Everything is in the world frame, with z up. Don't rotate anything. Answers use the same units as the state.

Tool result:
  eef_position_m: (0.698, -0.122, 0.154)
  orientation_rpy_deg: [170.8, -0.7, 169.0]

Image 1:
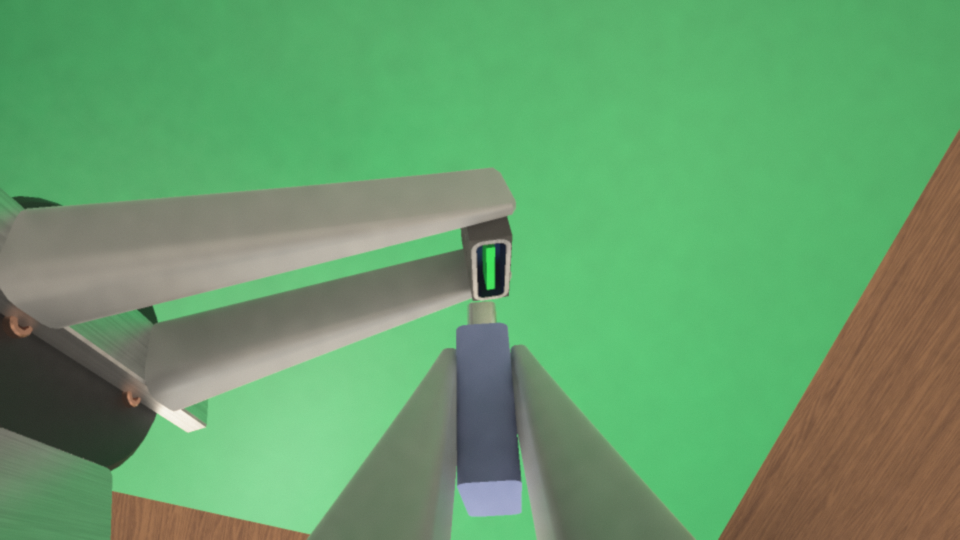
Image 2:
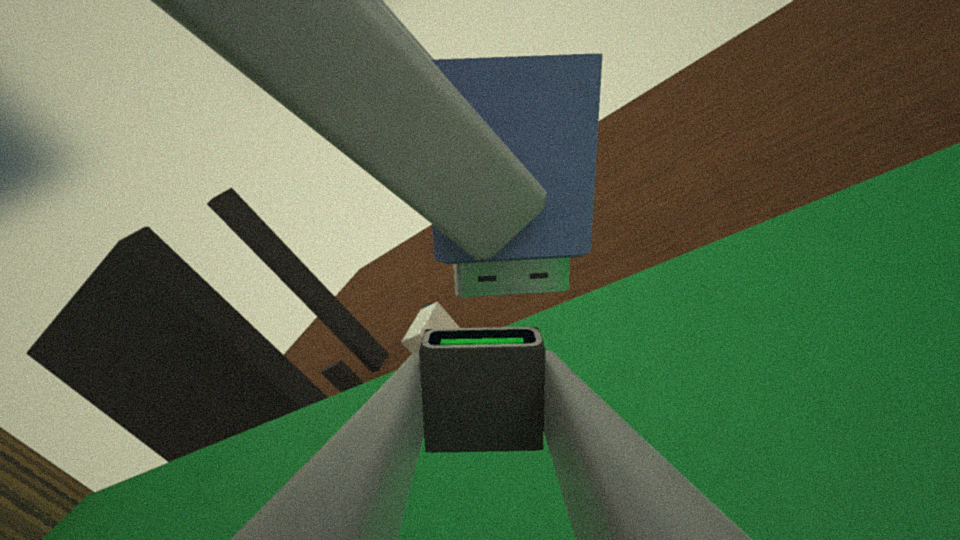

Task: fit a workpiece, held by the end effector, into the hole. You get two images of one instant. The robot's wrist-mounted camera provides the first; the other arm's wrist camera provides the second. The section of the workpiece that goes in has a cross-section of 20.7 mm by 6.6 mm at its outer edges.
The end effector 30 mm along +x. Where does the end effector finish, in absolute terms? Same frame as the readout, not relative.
(0.728, -0.122, 0.154)
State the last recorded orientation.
[170.8, -0.7, 169.0]
